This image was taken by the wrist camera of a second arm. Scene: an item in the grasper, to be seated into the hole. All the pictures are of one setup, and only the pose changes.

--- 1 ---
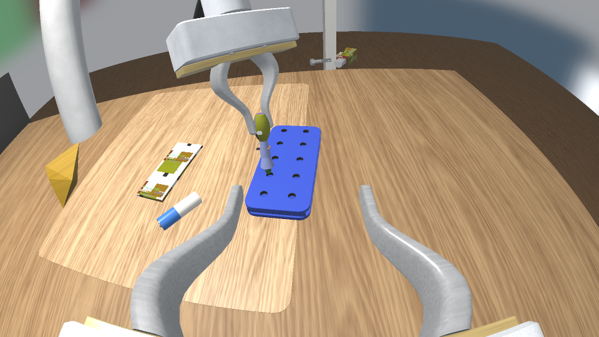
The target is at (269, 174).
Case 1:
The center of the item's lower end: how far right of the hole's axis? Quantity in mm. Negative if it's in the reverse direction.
-1
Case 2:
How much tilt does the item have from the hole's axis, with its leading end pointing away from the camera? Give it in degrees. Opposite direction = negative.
-9
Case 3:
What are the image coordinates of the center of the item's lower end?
(268, 173)
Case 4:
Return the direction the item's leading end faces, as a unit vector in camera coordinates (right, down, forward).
[0.07, 0.85, 0.53]

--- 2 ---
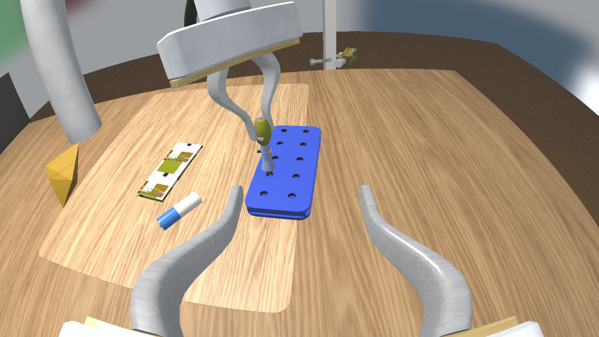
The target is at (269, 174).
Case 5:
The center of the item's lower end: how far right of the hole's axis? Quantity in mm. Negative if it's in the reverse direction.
0
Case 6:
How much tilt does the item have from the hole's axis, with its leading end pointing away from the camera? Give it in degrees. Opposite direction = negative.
0
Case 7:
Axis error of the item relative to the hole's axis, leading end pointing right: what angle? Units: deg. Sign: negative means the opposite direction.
0
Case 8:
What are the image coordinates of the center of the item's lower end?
(269, 173)
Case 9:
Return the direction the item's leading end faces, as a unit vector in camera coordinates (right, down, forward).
[0.05, 0.75, 0.66]

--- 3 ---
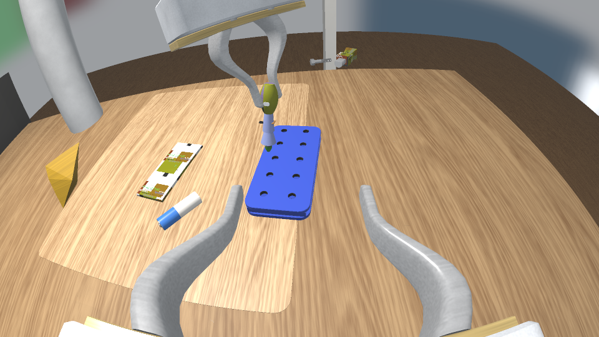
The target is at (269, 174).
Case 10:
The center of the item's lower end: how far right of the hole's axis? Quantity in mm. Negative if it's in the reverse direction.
3
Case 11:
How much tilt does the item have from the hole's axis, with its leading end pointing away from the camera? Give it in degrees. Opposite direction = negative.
-6
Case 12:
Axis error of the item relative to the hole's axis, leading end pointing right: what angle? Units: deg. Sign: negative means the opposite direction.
-8
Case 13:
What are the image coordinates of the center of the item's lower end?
(268, 150)
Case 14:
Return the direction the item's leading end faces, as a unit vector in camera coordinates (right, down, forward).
[-0.06, 0.83, 0.55]

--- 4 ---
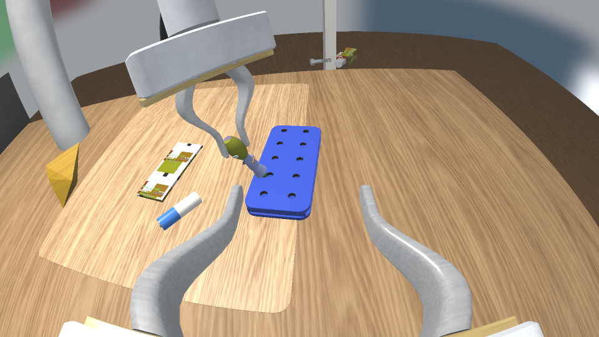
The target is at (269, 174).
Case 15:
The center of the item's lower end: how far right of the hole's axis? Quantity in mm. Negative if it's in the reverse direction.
-4
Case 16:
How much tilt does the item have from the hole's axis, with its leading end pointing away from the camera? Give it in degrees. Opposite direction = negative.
10
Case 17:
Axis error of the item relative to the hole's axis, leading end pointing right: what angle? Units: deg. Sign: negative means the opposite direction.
24
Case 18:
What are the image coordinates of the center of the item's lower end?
(265, 176)
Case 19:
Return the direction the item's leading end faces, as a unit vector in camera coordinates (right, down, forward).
[0.41, 0.51, 0.76]

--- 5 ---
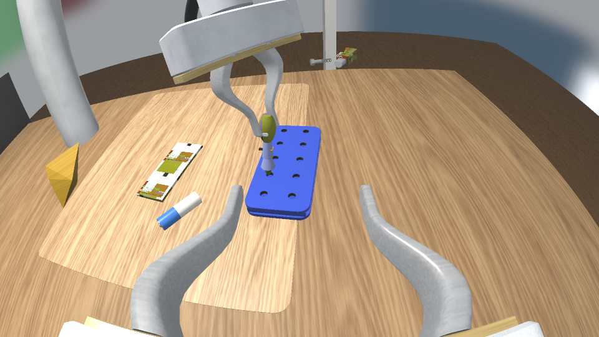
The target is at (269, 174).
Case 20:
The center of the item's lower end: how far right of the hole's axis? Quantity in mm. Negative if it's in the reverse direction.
-1
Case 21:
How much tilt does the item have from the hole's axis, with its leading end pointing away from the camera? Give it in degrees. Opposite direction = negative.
-4
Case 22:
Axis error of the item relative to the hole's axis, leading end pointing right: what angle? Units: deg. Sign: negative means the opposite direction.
-7
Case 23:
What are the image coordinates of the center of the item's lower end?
(268, 173)
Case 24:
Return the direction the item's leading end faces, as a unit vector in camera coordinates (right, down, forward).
[-0.05, 0.81, 0.59]

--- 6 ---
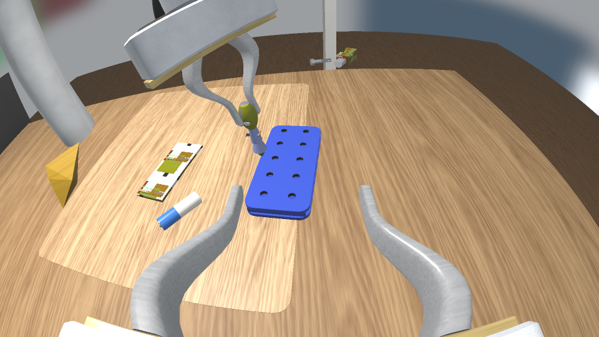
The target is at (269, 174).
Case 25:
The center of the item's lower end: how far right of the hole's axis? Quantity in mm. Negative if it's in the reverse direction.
-4
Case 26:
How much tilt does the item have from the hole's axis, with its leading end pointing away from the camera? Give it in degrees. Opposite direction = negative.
8
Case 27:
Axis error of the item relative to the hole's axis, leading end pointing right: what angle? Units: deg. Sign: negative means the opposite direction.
7
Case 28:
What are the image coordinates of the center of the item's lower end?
(262, 154)
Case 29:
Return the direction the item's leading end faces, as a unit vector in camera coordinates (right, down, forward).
[0.13, 0.63, 0.77]

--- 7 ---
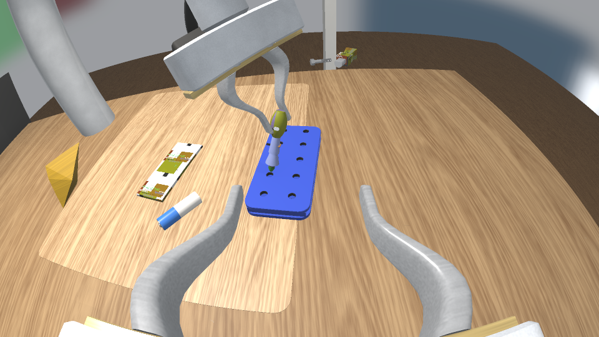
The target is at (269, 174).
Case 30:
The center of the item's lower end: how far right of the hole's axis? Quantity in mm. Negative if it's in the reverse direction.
2
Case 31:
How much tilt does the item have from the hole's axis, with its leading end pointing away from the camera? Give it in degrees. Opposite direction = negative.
-10
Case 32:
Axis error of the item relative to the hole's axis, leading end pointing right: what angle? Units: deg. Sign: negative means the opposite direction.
-16
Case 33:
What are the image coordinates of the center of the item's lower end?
(271, 170)
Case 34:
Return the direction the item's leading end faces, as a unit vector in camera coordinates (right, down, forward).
[-0.19, 0.87, 0.46]
